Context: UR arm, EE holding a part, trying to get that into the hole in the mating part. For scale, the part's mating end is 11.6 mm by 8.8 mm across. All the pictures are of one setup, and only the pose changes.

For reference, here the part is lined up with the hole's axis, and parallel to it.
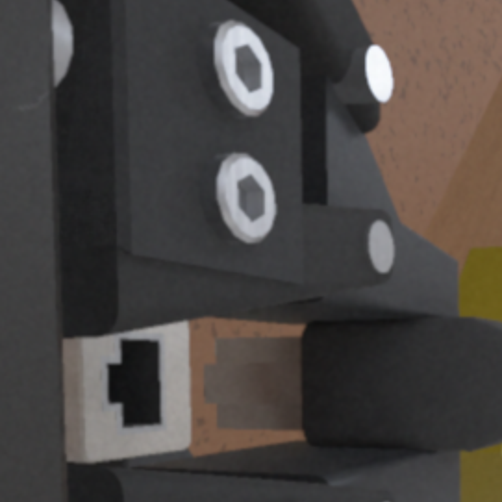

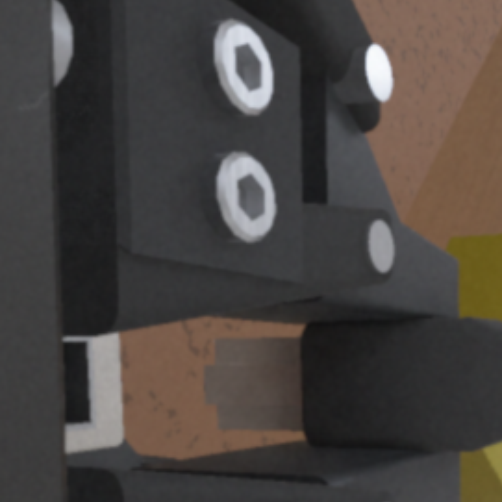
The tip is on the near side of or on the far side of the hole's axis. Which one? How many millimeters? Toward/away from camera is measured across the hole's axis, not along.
0 mm
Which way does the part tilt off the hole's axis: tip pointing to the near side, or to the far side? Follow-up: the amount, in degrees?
0 degrees
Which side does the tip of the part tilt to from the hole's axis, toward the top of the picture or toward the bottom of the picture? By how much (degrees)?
0 degrees
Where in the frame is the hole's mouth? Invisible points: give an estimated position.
[68, 383]
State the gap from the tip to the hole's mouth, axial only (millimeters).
28 mm

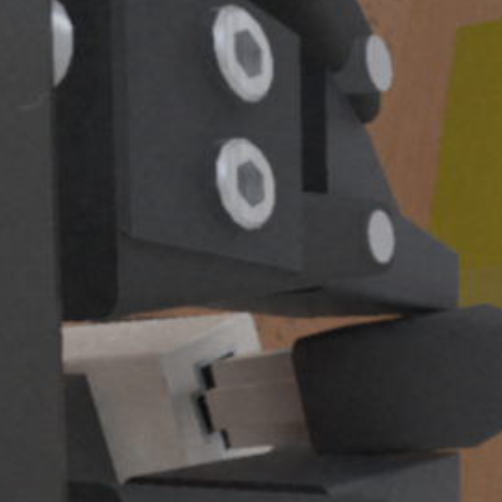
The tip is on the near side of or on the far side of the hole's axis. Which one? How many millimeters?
near side, 2 mm
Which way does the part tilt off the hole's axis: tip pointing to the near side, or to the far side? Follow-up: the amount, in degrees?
far side, 2 degrees
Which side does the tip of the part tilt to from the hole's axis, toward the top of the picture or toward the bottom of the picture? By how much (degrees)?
down, 4 degrees
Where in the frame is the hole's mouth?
[229, 400]
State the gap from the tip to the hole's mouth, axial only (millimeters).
3 mm

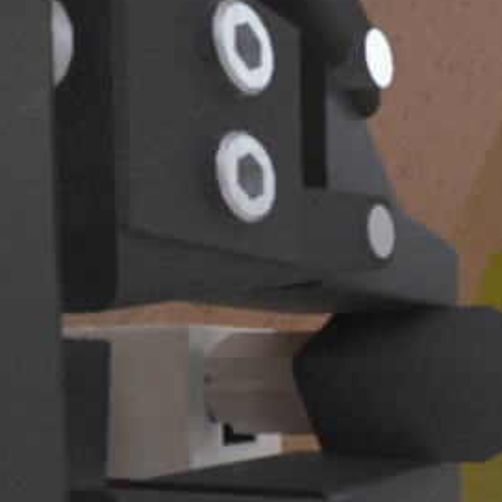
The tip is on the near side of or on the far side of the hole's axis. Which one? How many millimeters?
near side, 4 mm
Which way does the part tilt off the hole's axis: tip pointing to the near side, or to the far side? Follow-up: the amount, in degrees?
0 degrees
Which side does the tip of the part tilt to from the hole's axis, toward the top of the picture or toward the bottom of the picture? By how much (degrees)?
0 degrees
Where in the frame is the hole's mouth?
[238, 400]
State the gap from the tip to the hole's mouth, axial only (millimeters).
2 mm

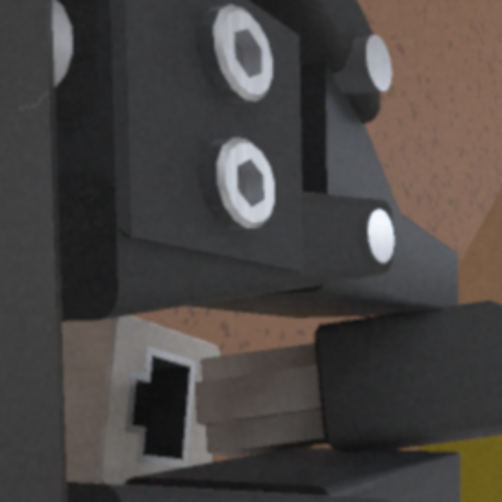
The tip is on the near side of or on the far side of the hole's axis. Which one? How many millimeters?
far side, 2 mm
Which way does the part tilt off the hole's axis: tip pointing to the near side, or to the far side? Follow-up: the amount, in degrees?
near side, 14 degrees
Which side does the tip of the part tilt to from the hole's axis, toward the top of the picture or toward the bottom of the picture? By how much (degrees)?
down, 7 degrees
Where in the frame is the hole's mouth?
[167, 408]
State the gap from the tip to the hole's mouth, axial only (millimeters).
5 mm

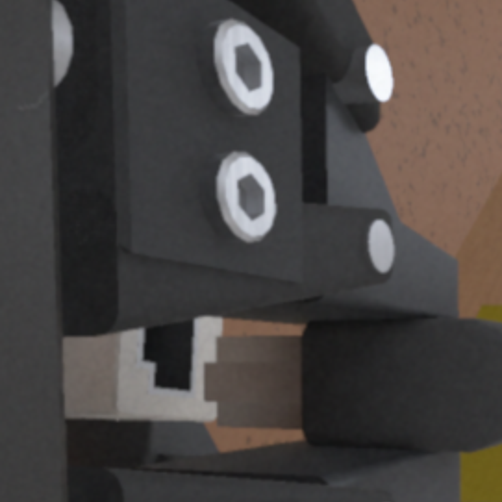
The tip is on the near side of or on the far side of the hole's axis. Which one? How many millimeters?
near side, 2 mm
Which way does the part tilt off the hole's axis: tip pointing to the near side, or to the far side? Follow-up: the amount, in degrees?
0 degrees
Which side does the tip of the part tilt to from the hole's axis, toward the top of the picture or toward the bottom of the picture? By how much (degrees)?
up, 1 degree
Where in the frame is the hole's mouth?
[174, 346]
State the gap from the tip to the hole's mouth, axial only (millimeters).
11 mm

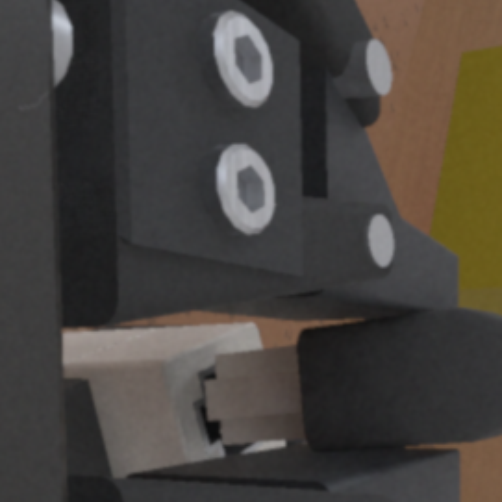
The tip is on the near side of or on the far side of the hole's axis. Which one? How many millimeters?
near side, 1 mm
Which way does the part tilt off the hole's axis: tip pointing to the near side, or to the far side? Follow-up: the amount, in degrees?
far side, 1 degree
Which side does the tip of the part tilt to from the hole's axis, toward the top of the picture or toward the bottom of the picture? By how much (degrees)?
down, 4 degrees
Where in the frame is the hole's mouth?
[231, 410]
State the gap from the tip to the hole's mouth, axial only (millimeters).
2 mm

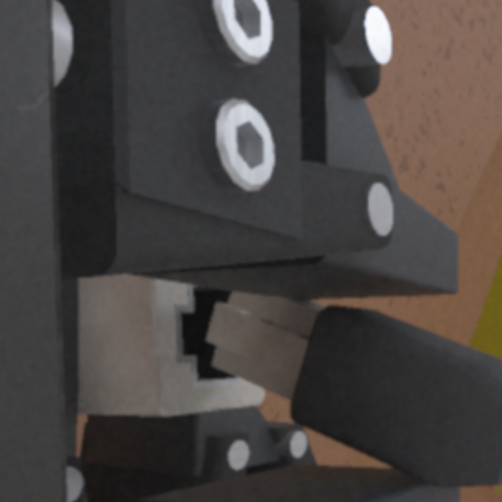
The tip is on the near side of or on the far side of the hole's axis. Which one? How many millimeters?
far side, 1 mm
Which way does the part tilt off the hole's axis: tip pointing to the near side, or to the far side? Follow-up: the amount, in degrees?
0 degrees
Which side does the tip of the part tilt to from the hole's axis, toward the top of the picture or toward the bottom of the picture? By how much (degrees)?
up, 20 degrees
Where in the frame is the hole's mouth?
[214, 333]
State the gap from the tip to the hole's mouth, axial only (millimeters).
3 mm
